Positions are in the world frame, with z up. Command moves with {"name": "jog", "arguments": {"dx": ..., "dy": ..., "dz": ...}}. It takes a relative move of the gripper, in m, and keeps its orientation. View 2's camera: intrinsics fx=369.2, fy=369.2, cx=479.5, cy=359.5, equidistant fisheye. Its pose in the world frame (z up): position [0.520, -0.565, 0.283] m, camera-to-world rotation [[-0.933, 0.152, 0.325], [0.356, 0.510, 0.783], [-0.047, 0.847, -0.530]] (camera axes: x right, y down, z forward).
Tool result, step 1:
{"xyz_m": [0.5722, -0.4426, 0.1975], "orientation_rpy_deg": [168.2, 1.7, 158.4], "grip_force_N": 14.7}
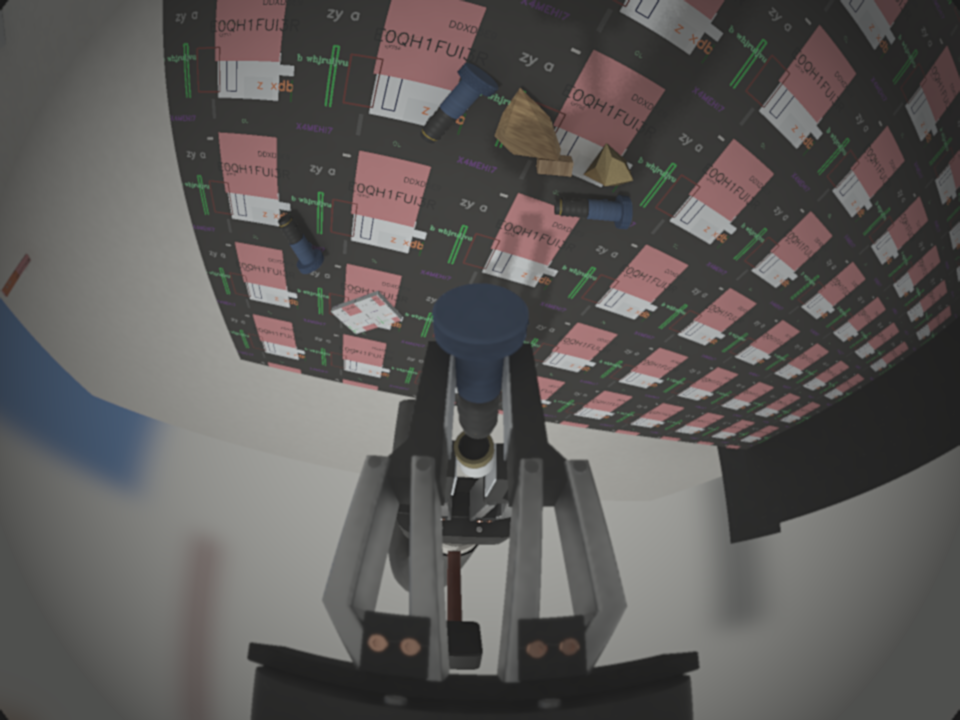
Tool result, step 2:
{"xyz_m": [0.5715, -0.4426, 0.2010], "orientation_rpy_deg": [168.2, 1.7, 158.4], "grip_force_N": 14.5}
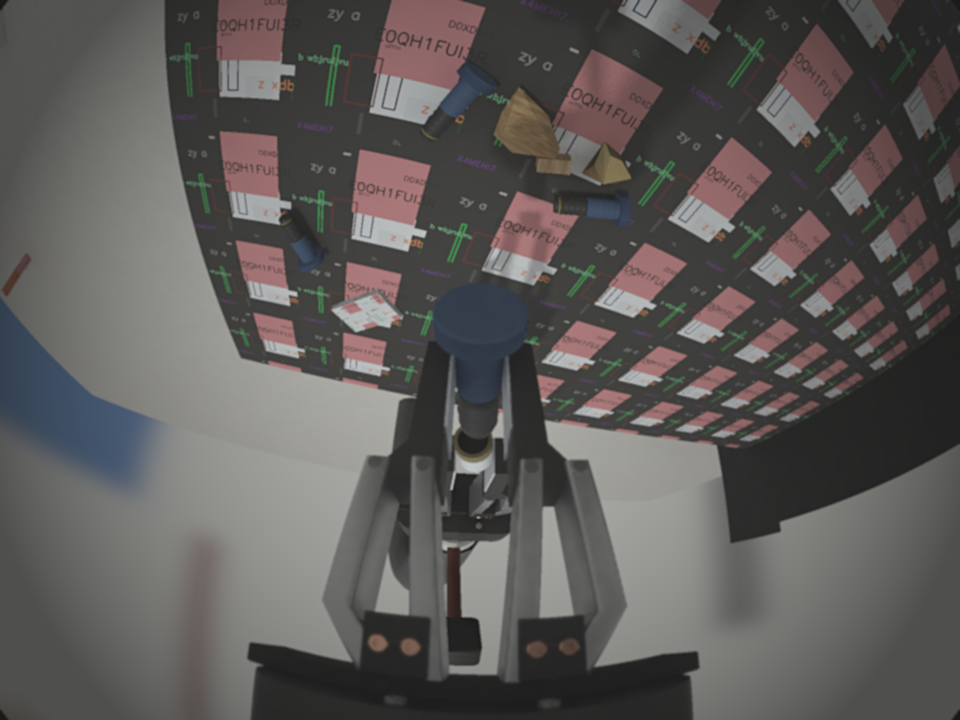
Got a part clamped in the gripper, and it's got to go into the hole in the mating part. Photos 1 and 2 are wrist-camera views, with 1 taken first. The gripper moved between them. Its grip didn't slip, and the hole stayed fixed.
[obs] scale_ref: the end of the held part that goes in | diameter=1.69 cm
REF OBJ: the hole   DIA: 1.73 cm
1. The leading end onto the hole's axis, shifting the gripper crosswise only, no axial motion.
{"name": "jog", "arguments": {"dx": 0.0034, "dy": -0.0012, "dz": 0.0019}}
